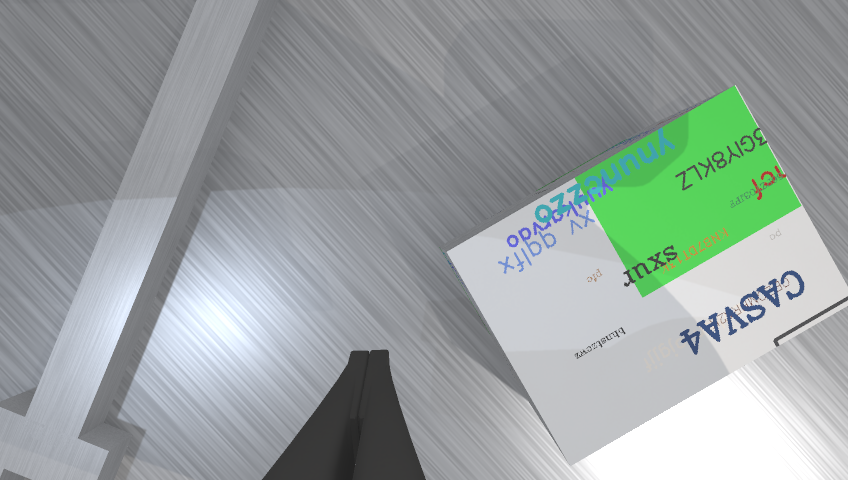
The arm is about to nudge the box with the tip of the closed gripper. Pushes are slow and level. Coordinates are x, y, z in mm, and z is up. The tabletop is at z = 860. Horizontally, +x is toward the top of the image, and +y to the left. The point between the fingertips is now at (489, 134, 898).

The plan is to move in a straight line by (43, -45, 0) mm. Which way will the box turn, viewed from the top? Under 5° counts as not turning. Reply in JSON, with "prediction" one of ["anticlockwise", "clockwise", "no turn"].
{"prediction": "clockwise"}
